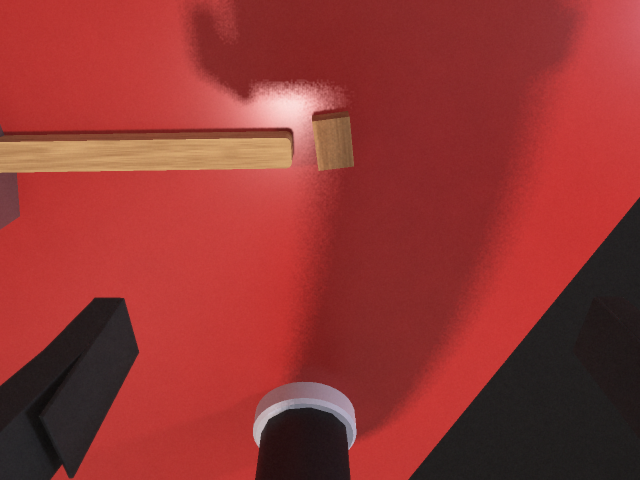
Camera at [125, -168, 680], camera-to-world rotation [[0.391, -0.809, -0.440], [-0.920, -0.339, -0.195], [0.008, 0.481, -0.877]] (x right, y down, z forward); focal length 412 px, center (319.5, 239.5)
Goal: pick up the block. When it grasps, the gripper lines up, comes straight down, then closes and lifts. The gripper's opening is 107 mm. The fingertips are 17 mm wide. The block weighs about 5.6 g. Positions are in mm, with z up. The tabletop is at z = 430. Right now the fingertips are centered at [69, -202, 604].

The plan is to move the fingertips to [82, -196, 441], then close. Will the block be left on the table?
No
